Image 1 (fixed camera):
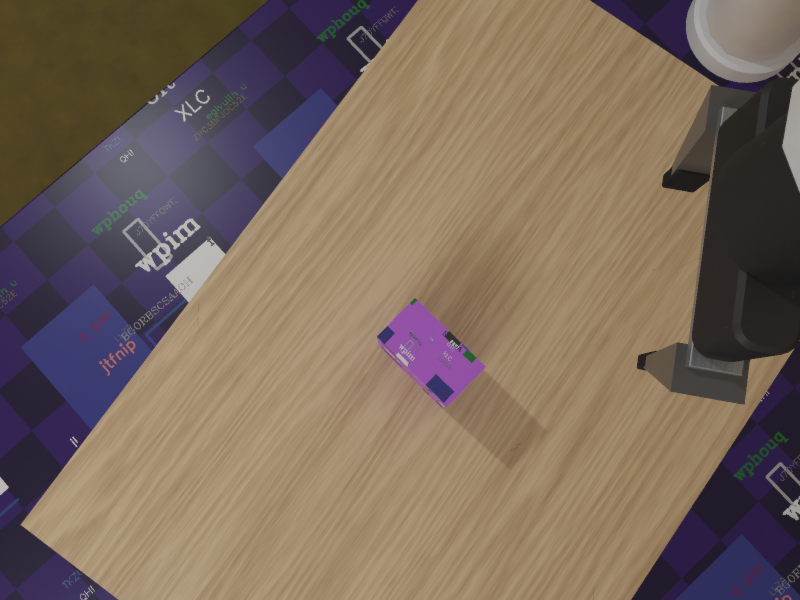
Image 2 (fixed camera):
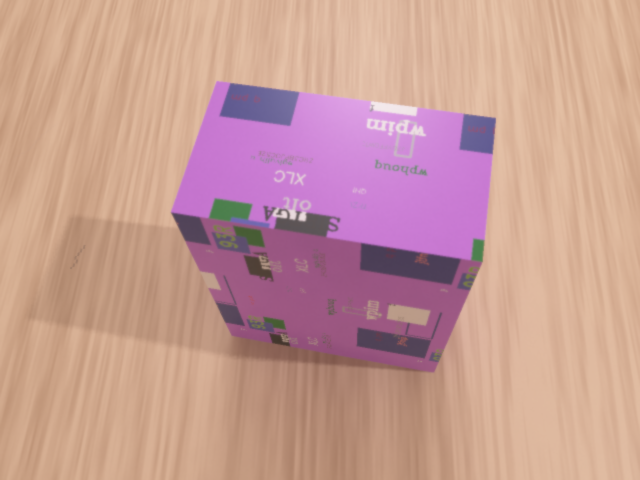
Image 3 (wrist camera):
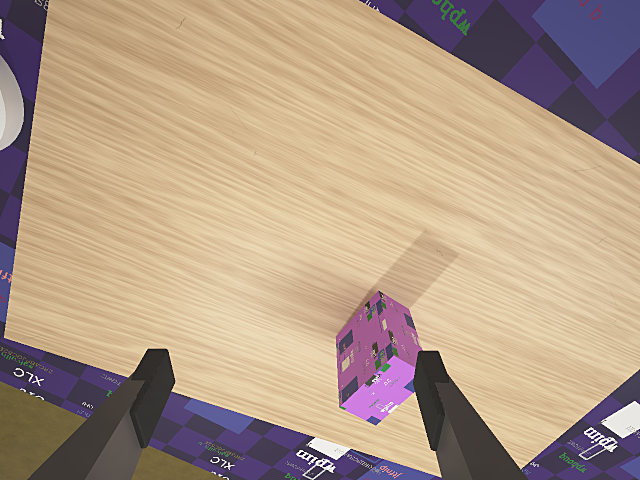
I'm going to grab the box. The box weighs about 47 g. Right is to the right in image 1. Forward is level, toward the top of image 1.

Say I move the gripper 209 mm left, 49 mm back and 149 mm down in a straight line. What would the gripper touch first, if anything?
Nothing
